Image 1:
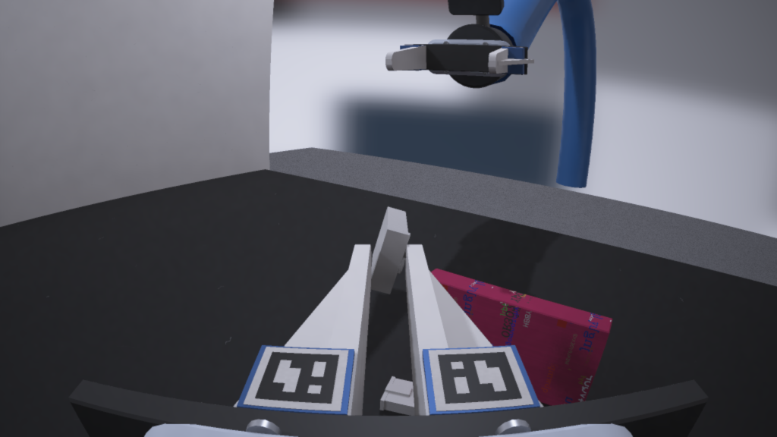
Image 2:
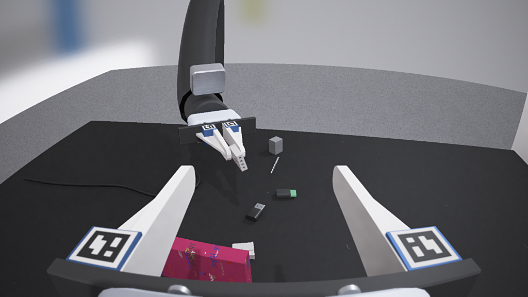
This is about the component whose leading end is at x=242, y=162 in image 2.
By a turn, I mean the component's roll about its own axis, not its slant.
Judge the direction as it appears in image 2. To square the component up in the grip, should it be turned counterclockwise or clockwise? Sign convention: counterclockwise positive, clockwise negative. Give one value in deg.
-17
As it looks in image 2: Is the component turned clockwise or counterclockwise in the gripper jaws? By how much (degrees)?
17° counterclockwise
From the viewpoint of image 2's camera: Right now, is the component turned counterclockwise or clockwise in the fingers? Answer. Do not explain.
counterclockwise
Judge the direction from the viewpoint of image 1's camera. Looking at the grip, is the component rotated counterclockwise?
no
